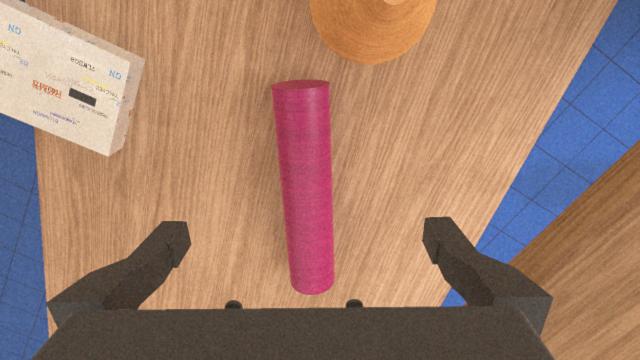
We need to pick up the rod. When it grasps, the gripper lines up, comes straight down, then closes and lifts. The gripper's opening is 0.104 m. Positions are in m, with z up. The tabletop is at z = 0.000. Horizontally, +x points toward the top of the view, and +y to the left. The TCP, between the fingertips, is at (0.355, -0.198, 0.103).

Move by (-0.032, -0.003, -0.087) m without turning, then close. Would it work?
Yes.
